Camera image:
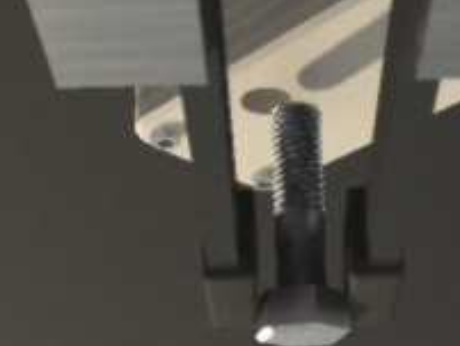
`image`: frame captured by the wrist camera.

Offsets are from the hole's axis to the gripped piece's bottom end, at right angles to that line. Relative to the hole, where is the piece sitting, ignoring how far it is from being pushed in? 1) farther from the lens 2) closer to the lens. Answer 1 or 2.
2
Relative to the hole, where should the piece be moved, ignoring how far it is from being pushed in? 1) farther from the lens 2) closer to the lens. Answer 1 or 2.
1
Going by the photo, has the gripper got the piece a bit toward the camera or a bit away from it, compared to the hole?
A bit toward the camera, 2 mm.
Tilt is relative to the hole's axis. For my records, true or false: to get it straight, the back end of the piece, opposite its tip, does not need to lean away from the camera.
True
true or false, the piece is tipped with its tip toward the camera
true
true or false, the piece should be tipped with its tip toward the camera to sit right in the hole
false
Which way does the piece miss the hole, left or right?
right
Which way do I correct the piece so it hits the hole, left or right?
left
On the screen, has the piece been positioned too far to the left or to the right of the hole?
It has been positioned too far to the right.
